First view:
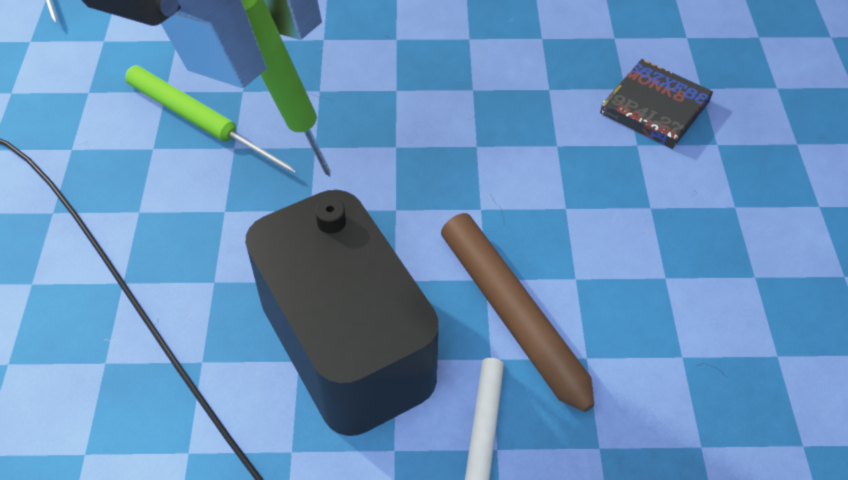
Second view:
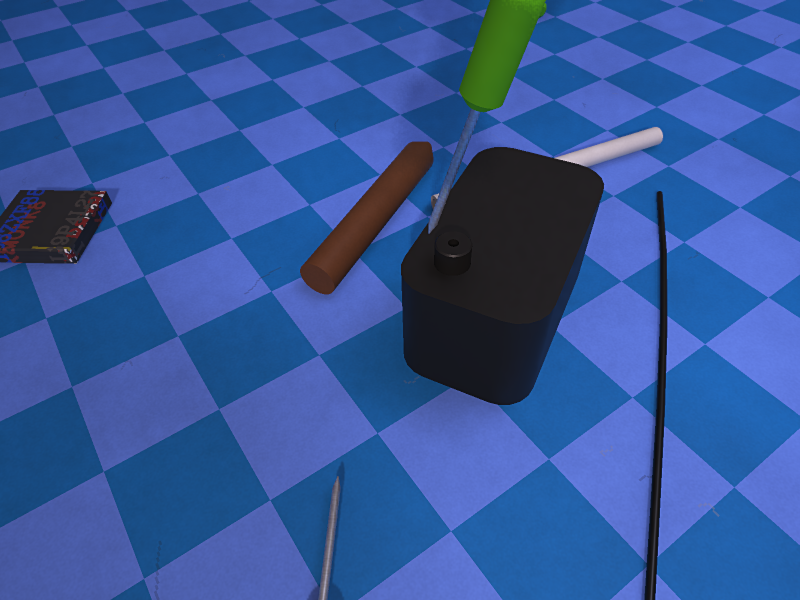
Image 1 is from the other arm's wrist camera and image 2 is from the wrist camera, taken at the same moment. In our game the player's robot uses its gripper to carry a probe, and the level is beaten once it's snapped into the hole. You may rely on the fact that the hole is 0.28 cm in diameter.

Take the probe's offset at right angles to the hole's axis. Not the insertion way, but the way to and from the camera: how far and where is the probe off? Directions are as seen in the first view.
8 mm too far from the camera
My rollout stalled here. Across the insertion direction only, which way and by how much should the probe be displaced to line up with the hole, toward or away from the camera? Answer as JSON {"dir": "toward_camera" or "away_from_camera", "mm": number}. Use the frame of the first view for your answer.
{"dir": "toward_camera", "mm": 8}
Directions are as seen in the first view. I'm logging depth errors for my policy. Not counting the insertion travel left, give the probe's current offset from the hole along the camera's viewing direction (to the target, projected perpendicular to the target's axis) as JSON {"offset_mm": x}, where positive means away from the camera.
{"offset_mm": 8}
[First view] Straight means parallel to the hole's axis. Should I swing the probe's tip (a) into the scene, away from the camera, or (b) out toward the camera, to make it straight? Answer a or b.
b
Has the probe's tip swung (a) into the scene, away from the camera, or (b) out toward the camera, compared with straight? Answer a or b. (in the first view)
a
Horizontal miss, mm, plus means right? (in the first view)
1 mm
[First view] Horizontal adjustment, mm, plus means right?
-1 mm
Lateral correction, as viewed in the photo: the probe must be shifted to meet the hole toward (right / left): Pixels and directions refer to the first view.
Left
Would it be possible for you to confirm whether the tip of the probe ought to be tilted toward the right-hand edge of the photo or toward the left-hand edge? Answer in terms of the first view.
It ought to be tilted toward the left-hand edge.
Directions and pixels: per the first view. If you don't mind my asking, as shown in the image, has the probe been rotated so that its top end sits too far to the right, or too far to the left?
Its top end sits 10° too far to the left.
